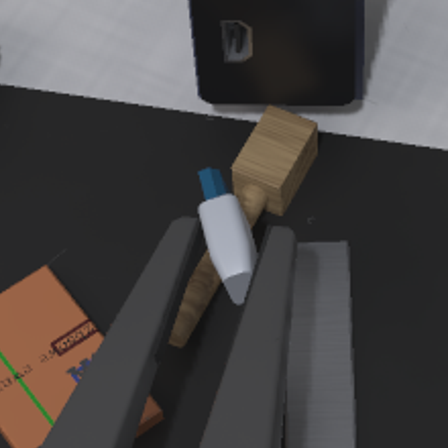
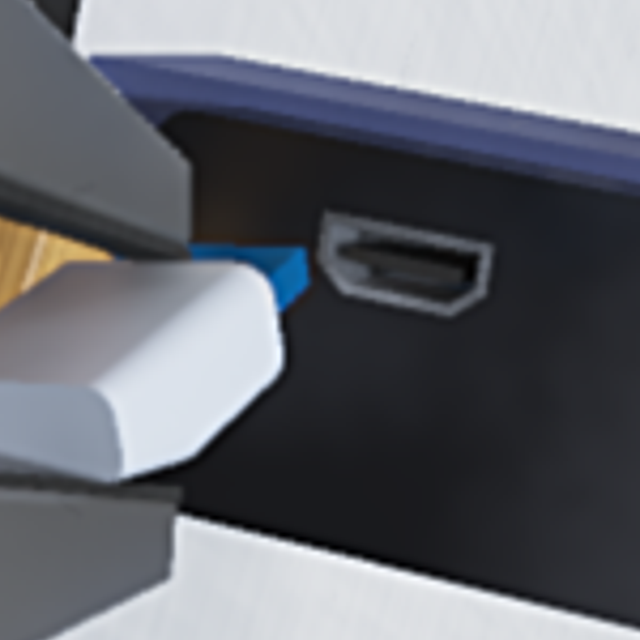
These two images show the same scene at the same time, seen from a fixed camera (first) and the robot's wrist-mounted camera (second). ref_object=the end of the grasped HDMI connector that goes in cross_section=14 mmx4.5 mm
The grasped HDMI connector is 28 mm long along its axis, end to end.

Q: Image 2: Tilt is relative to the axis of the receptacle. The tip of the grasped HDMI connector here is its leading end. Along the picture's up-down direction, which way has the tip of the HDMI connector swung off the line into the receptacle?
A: Upward

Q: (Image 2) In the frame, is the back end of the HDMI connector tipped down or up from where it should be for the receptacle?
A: down

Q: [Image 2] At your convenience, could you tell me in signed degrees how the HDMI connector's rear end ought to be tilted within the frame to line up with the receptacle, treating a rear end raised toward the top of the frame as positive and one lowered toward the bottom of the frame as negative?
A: +14°

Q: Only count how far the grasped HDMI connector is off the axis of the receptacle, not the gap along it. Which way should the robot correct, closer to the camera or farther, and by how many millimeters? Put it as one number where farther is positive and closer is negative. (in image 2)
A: +1.5 mm

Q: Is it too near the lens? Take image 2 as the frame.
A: Yes

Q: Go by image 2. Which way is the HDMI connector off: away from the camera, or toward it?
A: toward

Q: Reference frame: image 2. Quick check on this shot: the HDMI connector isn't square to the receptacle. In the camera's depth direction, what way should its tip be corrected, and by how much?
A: Away from the camera, 7°

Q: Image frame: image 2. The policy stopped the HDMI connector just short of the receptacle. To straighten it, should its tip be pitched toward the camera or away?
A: Its tip should be pitched away from the camera.

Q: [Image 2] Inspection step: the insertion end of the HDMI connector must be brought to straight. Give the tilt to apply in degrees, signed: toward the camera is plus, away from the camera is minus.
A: -7°

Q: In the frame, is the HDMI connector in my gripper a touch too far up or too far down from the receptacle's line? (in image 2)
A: up

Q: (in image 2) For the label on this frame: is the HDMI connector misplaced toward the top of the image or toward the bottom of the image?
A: Top

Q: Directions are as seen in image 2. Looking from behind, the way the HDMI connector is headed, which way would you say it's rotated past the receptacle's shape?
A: Counterclockwise.

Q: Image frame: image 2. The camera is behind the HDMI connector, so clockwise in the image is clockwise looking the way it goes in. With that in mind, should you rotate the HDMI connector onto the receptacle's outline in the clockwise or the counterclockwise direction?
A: Rotate it in the clockwise direction.
